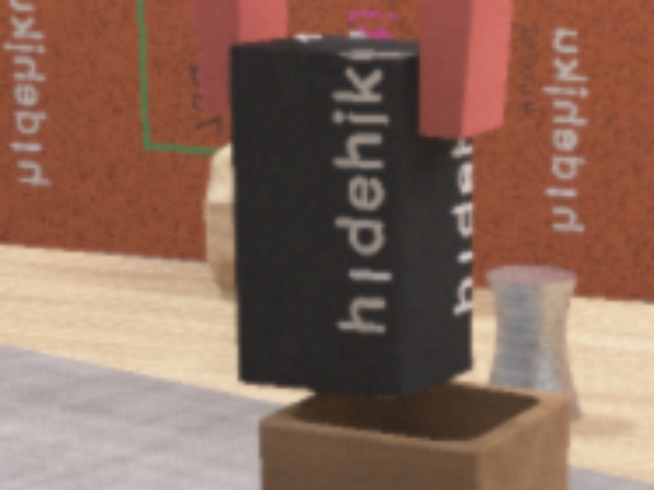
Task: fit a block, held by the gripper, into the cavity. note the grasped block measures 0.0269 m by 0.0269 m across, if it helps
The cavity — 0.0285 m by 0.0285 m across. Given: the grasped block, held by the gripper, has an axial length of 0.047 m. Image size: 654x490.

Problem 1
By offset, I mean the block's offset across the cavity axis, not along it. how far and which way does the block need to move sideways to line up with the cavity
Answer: 9 mm right

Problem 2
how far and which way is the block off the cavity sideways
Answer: 9 mm left

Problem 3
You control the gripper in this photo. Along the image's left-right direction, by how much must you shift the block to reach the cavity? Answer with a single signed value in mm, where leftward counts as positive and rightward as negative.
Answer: -9 mm

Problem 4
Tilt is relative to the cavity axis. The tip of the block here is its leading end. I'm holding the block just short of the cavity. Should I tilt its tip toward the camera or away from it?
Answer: Away from the camera.

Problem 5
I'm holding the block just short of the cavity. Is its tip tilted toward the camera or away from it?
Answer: Toward the camera.

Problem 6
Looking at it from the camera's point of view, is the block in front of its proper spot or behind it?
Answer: behind

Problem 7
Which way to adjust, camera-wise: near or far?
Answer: Near.
